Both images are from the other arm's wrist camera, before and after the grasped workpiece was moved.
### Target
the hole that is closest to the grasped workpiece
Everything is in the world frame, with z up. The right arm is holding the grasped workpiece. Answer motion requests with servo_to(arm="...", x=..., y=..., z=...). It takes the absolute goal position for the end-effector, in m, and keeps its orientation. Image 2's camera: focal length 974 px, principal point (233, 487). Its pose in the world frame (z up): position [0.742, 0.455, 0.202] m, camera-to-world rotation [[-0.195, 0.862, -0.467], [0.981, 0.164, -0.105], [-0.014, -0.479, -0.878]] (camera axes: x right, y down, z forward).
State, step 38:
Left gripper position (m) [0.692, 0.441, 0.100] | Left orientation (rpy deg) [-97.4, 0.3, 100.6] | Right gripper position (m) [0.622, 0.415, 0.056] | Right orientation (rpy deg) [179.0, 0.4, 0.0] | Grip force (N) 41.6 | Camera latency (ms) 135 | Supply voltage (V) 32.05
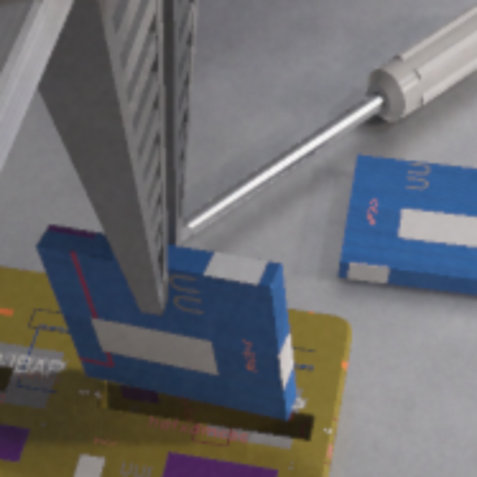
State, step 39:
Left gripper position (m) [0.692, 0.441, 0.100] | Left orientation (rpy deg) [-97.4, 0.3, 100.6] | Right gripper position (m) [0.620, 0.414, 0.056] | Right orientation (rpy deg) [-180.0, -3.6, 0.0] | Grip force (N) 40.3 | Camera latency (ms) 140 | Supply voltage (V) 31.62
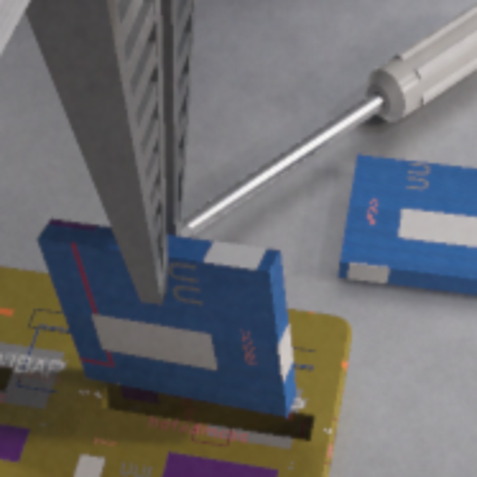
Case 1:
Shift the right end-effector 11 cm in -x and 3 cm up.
servo_to(arm="right", x=0.510, y=0.414, z=0.086)
